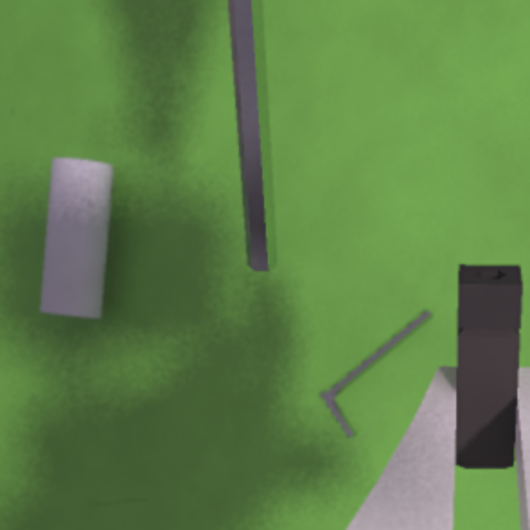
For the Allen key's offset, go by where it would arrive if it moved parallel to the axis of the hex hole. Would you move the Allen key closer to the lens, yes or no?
Yes

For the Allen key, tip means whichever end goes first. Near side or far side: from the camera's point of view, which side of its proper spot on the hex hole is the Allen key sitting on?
Far side

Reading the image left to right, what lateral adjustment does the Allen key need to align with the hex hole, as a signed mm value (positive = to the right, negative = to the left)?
+25 mm

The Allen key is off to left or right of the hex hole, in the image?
Left

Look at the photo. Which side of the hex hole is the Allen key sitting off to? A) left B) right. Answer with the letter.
A
